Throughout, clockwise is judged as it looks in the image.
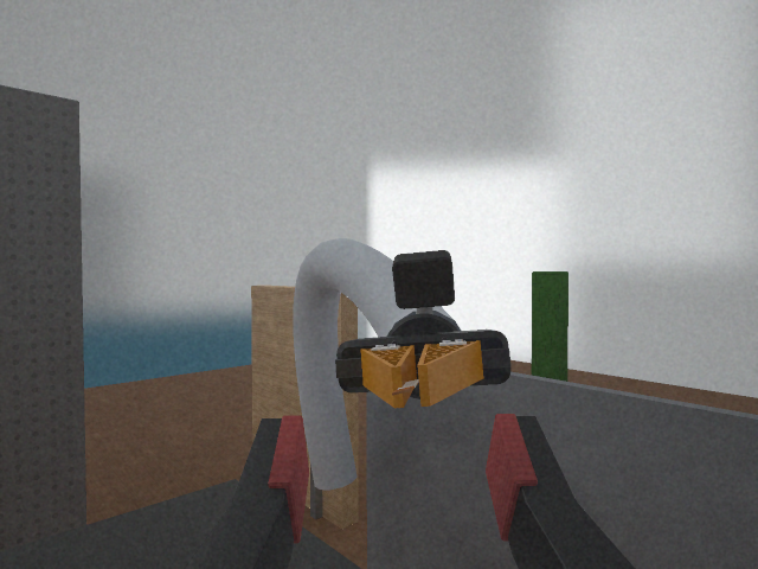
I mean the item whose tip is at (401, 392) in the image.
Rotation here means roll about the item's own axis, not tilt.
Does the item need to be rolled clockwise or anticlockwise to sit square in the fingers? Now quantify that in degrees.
clockwise, 9.7 deg
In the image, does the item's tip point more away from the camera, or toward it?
toward
